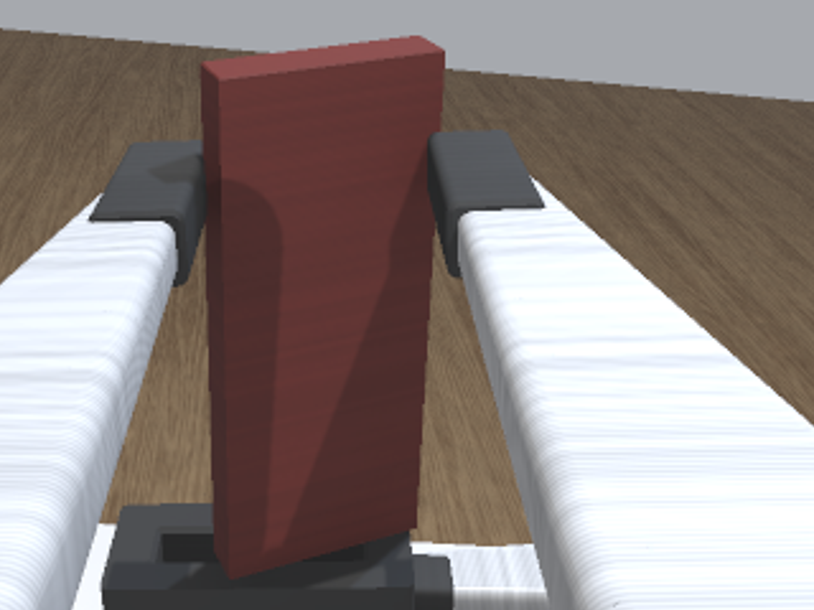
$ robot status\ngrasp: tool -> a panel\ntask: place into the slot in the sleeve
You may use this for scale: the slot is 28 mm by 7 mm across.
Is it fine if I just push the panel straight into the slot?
No. Swing the panel's rear end 5 degrees away from the camera, pivoting on its leading end. Roll it 24 degrees clockwise, as seen from its rear end. Shift the panel 7.6 mm left. Then guide it straight in.
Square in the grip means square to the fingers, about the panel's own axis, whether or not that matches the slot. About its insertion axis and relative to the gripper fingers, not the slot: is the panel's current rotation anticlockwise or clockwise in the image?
anticlockwise
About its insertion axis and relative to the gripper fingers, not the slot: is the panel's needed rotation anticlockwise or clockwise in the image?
clockwise
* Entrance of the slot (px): (260,543)
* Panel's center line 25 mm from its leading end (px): (319,384)
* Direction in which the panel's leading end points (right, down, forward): [0.00, 0.90, 0.44]
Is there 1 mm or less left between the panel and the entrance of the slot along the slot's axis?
Yes
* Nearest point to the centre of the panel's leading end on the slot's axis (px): (260,540)
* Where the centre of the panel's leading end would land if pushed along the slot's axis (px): (316,543)
